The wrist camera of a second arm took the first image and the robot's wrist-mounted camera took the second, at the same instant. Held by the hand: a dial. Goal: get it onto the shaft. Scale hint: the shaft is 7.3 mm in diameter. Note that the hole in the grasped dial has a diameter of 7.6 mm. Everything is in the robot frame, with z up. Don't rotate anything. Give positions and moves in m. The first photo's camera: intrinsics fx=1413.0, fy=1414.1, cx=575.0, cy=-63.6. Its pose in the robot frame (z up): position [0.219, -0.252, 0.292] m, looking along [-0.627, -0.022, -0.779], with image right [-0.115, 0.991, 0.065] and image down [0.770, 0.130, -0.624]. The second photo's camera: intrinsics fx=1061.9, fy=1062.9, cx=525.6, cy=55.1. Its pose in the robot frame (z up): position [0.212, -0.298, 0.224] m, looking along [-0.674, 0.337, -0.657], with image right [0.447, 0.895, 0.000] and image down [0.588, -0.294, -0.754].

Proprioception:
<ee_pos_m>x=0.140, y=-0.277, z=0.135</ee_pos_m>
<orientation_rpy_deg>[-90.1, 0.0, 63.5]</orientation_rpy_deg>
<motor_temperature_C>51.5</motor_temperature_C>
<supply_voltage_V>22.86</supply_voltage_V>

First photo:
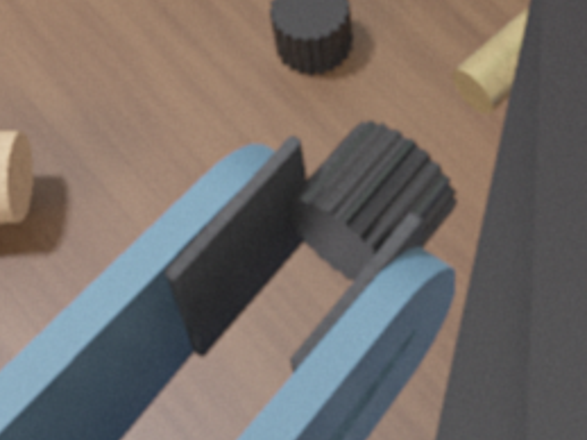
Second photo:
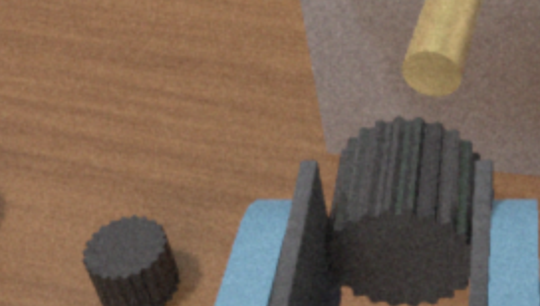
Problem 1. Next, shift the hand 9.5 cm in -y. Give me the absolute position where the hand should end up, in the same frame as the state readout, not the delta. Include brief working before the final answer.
Now at x=0.140, y=-0.277, z=0.135
Move by x=0.000, y=-0.095, z=0.000
x: 0.140 + 0.000 = 0.140
y: -0.277 - 0.095 = -0.372
z: 0.135 + 0.000 = 0.135
=> x=0.140, y=-0.372, z=0.135
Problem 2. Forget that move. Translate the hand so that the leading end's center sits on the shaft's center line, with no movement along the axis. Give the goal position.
x=0.140, y=-0.277, z=0.139
